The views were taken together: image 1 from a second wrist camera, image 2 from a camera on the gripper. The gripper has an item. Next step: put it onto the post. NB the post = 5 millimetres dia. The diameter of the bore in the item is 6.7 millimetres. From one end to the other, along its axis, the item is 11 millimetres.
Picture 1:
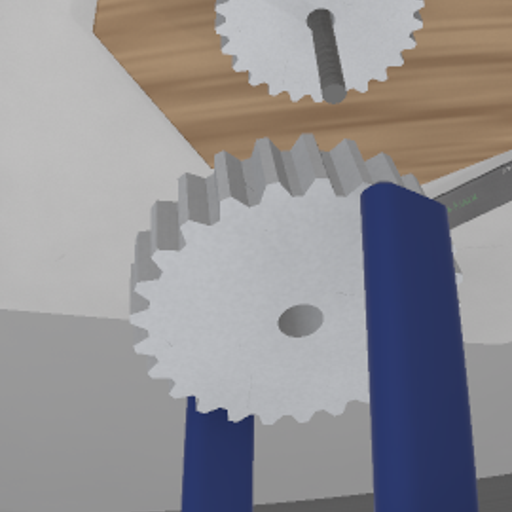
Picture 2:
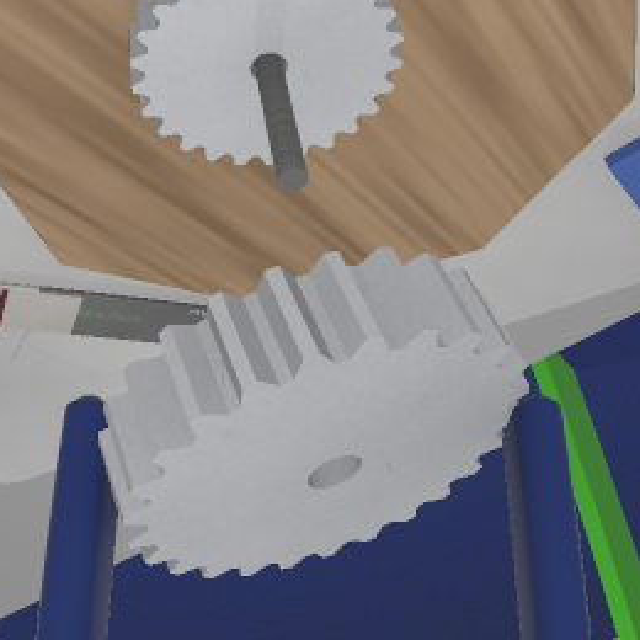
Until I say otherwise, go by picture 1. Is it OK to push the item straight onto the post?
Not yet. Swing the item's rear end 6° to the left and 9° away from the viewer, pivoting on its leading end. Move the item 11.9 mm to the right and 1.8 mm away from the viewer. Then guide it straight on.
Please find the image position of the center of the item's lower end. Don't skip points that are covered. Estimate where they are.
[289, 271]
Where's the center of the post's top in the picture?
[334, 94]
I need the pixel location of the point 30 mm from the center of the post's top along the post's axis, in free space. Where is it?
[353, 198]
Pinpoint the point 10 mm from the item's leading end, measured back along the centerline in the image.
[299, 316]
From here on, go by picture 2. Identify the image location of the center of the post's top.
[293, 180]
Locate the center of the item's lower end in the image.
[300, 395]
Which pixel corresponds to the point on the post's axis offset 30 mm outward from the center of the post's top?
[325, 333]
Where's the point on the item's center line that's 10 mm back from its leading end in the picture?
[331, 464]
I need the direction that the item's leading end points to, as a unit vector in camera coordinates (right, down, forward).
[-0.37, -0.80, 0.47]
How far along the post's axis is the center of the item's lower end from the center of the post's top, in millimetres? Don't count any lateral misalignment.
45.7 mm
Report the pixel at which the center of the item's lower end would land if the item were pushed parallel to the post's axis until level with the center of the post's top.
[252, 135]
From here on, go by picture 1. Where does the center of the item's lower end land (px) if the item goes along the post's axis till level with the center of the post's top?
[274, 94]
